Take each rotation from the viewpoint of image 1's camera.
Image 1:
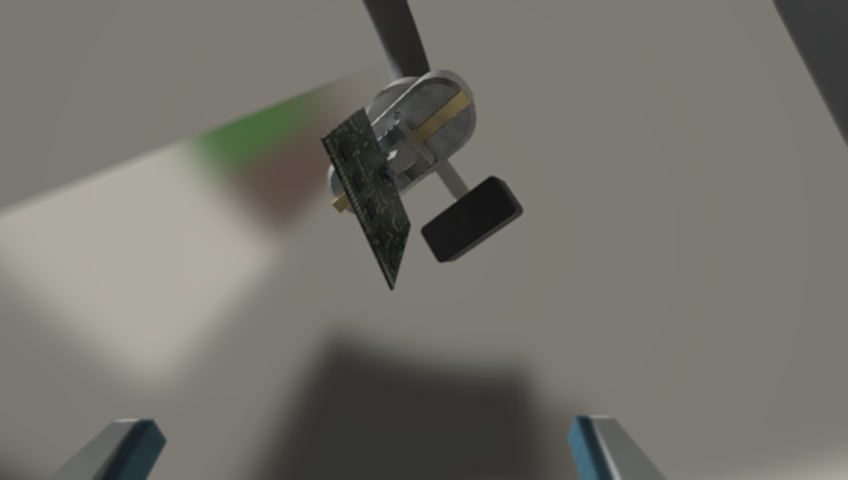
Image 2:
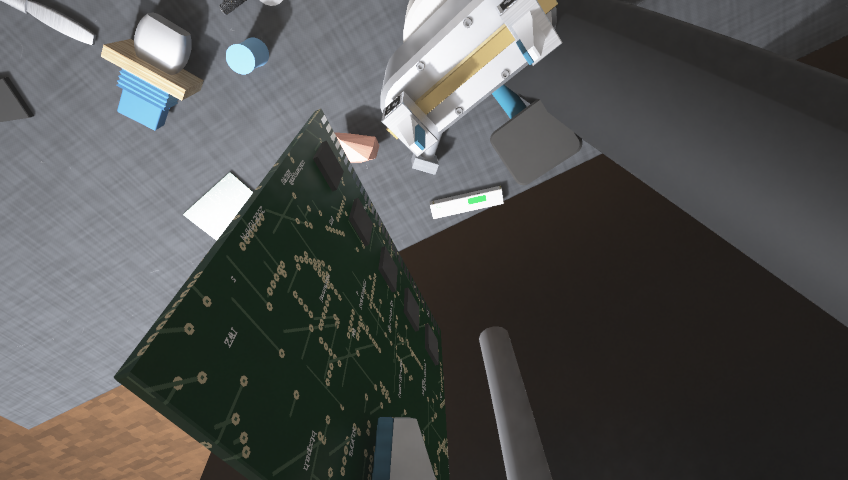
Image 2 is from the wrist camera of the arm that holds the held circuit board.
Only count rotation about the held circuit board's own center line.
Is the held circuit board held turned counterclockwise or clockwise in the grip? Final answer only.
Clockwise
